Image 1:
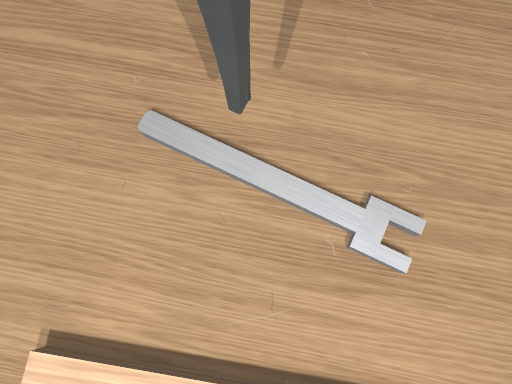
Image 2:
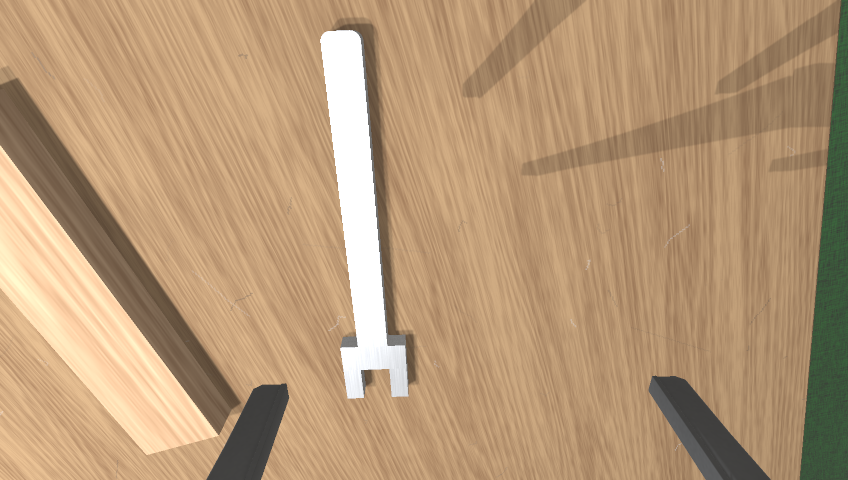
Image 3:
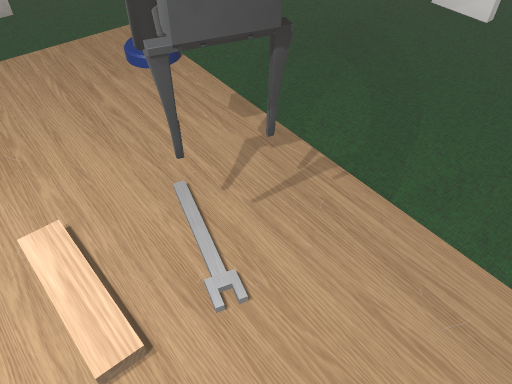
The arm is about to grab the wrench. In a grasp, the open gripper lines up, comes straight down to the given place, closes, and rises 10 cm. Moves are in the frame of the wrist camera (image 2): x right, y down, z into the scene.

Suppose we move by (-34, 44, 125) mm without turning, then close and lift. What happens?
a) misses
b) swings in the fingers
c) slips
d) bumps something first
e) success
e

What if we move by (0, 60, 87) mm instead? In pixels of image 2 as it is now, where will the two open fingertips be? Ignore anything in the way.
(353, 463) and (541, 459)

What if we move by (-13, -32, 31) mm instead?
(276, 239) and (548, 235)
